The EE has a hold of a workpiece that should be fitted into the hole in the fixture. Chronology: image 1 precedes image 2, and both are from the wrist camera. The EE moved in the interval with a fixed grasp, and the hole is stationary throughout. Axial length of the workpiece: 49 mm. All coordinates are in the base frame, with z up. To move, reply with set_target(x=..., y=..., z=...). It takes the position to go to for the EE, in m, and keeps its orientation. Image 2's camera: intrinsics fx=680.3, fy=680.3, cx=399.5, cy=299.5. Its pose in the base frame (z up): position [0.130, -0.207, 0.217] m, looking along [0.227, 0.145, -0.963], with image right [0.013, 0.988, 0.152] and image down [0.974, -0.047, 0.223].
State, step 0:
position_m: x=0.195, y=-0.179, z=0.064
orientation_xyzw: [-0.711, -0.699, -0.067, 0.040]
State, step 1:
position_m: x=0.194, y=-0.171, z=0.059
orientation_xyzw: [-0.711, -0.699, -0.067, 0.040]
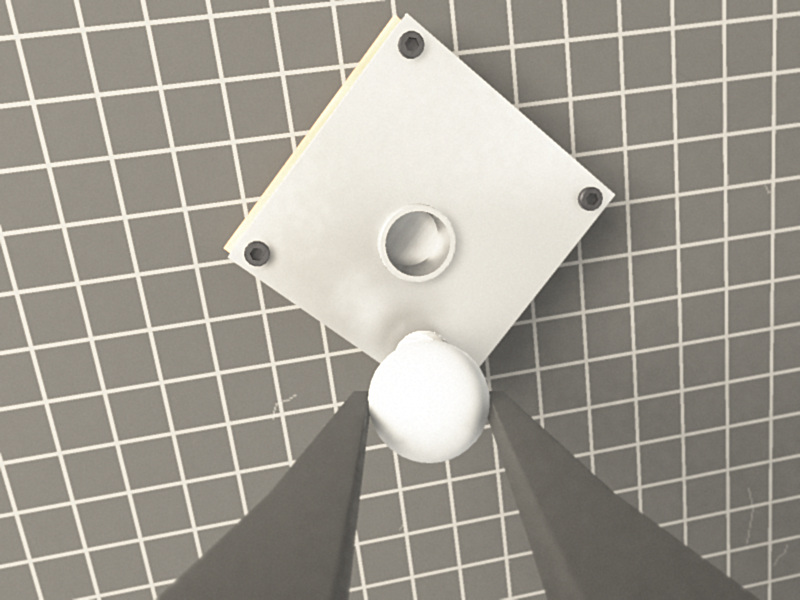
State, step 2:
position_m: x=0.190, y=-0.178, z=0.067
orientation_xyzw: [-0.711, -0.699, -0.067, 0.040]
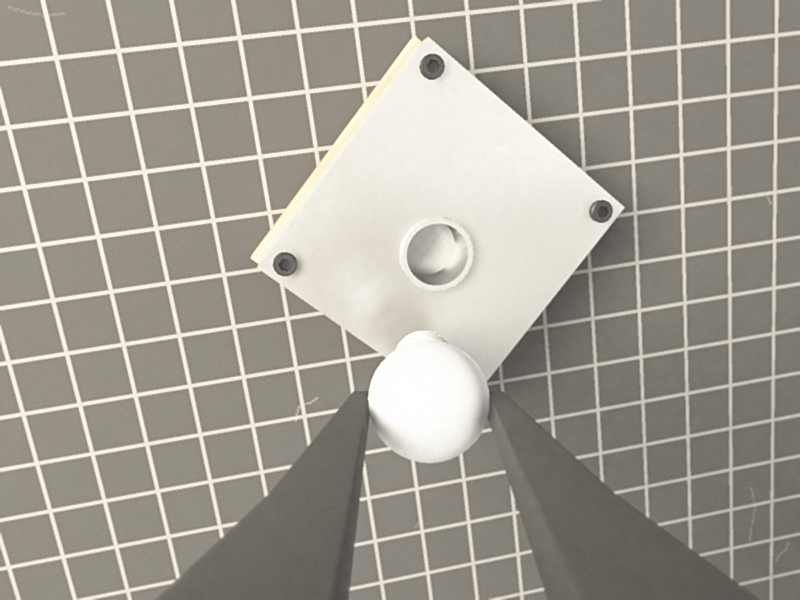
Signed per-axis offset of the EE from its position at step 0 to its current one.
x=-0.005, y=0.001, z=0.003
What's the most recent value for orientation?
[-0.711, -0.699, -0.067, 0.040]
